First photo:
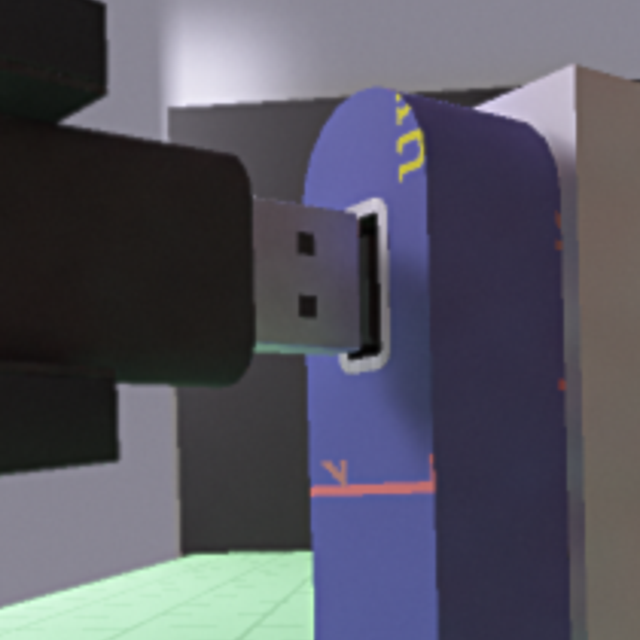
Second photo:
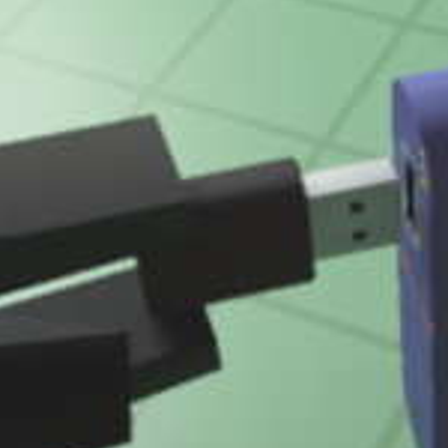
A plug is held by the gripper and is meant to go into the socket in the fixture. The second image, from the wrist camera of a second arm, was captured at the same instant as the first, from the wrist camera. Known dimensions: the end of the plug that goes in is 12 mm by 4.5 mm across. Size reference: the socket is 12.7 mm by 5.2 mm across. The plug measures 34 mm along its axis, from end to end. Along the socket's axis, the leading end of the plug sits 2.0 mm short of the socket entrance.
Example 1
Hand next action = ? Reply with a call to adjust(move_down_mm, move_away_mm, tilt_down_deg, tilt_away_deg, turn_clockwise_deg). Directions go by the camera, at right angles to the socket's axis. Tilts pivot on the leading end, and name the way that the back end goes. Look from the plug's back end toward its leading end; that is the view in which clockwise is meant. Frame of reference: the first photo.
adjust(0.0, 0.1, 0, 0, 0)

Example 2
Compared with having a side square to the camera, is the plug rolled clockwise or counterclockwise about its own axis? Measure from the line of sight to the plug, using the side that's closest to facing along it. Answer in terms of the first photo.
Counterclockwise
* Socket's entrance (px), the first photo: (362, 287)
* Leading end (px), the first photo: (345, 285)
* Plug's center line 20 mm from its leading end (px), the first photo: (140, 264)
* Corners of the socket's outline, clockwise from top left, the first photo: (343, 223), (378, 210), (382, 354), (347, 361)
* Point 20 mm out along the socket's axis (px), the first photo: (162, 266)
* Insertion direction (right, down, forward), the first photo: [0.83, -0.03, 0.56]
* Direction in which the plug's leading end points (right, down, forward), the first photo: [0.83, -0.03, 0.56]
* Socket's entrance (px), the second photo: (410, 197)
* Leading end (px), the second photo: (396, 200)
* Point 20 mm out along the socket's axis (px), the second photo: (259, 229)
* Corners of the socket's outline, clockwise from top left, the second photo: (404, 148), (415, 175), (417, 244), (406, 217)
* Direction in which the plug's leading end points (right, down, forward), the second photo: [0.97, -0.21, 0.13]
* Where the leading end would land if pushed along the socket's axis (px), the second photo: (410, 197)
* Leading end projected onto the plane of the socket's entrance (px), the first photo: (363, 287)

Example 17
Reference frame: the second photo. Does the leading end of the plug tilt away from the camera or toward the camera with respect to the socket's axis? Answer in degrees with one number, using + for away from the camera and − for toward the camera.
0
